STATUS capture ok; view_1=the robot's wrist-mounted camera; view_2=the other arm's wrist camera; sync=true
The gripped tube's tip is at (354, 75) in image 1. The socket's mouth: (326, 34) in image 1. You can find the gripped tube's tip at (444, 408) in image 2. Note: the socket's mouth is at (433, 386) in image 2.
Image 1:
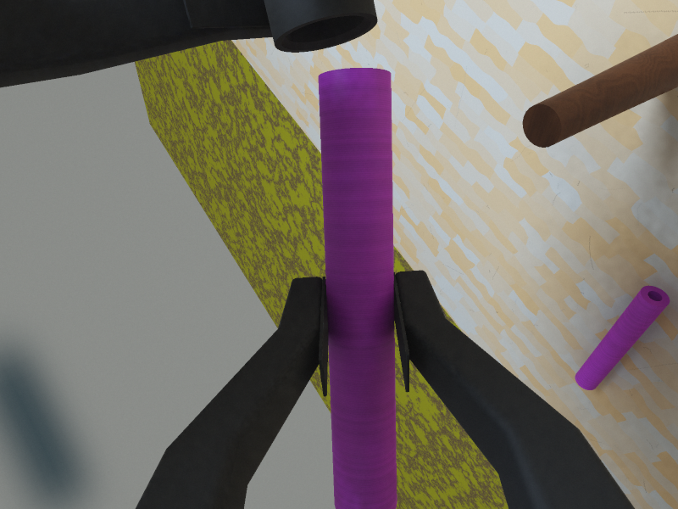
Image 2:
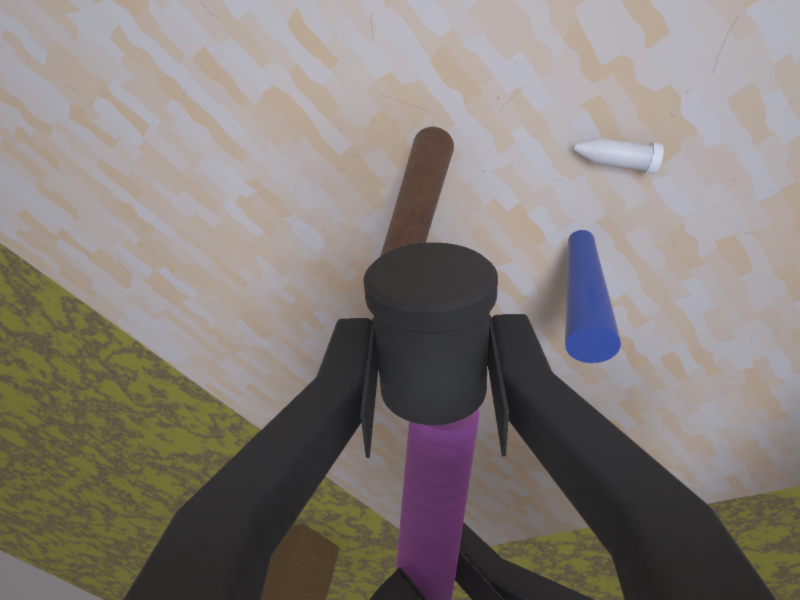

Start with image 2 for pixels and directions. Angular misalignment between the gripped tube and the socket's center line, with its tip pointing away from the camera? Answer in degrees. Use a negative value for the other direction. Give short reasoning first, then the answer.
Tip at (444, 408)
50 mm back along its center line: (428, 543)
If it were straight, that would be at (446, 523)
The difference has a component of 21.8 px nearer to the camera
At about 2.84 px/mm, that's 21.8 / 2.84 = 7.7 mm
Its rear end leans asin(7.7 / 50) = 9° that way, so its tip points further from the camera
Answer: 9

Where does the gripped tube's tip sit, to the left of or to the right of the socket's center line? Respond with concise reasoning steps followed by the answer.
Tip at (444, 408), socket at (433, 386)
Gap along the axis ≈ 11.6 mm
Pushed straight in, it lands at (444, 376)
Its miss has a component of 11.3 px to the right
Scale that way ≈ 3.85 px/mm
Offset = 11.3 / 3.85 = 2.9 mm
Answer: Right

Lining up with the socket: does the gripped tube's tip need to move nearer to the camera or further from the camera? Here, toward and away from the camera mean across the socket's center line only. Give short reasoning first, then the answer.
Image 2: tip at (444, 408), socket at (433, 386)
Image 1: tip at (354, 75), socket at (326, 34)
Let g be the gap along the axis, d the offset away from image 2's camera, and s the offset to the right in image 2
s ≈ 2.9 mm
In image 2 it looks 6.0 mm out along the axis: 0.75 g - 0.66 d + 0.01 s = 6.0
In image 1 it looks 11.2 mm out along the axis: 0.97 g + 0.16 d - 0.2 s = 11.2
Solving: g = 11.5 mm, d = 4.0 mm
Answer: Nearer

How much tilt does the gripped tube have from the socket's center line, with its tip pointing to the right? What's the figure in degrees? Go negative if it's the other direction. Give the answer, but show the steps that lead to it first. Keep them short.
Tip at (444, 408)
50 mm back along its center line: (428, 543)
If it were straight, that would be at (446, 523)
The difference has a component of 17.9 px to the left
At about 3.17 px/mm, that's 17.9 / 3.17 = 5.6 mm
Its rear end leans asin(5.6 / 50) = 6° that way, so its tip points to the right
Answer: 6

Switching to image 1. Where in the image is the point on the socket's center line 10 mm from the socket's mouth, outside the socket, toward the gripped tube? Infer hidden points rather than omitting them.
(334, 73)

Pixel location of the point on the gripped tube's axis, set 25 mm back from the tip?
(357, 172)

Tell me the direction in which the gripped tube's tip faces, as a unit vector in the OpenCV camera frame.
[-0.03, -0.99, -0.16]

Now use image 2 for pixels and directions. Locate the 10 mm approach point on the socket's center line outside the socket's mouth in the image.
(434, 415)

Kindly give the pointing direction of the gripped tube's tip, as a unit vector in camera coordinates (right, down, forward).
[0.07, -0.92, -0.40]

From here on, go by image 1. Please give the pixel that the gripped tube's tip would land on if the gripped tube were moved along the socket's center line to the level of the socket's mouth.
(344, 29)

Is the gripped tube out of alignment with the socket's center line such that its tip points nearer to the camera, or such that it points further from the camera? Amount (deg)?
Further, 1°
